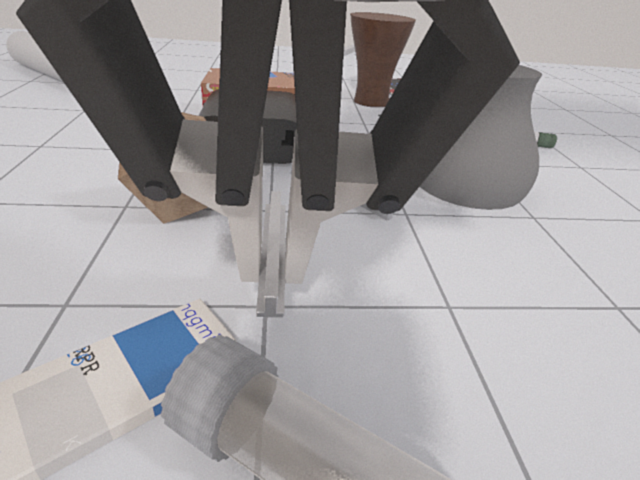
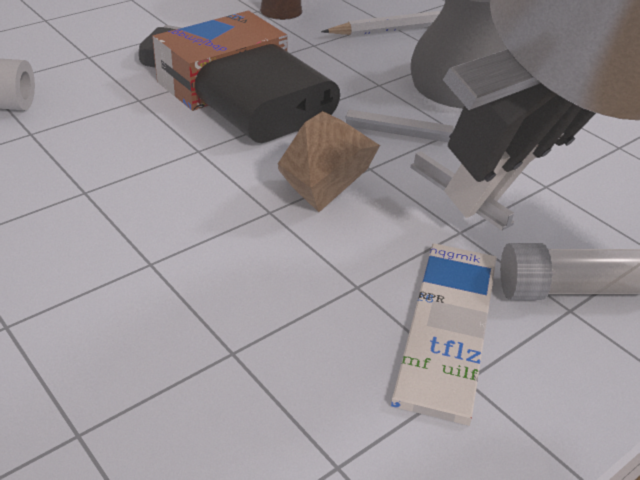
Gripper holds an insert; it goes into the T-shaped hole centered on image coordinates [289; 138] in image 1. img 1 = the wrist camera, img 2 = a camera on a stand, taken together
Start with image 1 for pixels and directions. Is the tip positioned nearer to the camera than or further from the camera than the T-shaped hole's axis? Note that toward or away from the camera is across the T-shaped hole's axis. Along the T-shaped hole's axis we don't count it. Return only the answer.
Nearer
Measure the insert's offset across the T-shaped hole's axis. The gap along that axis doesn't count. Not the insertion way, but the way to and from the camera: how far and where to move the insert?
4 mm farther from the camera
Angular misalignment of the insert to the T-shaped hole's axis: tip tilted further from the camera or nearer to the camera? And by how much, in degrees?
0.0°
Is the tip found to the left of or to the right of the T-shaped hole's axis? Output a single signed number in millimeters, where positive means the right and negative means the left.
-5
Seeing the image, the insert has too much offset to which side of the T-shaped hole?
The left
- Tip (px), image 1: (275, 200)
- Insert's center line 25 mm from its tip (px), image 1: (273, 239)
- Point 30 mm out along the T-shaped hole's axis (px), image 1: (289, 162)
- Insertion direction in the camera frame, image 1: [-0.06, -0.56, 0.83]
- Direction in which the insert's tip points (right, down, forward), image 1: [-0.06, -0.56, 0.83]
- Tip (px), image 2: (416, 158)
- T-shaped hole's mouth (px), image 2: (326, 96)
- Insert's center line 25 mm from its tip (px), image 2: (456, 185)
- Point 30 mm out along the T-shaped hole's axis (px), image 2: (365, 122)
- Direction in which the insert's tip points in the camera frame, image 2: [-0.62, -0.53, 0.59]
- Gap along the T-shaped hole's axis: 71 mm
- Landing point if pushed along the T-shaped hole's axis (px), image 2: (319, 93)
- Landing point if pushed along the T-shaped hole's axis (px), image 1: (279, 130)
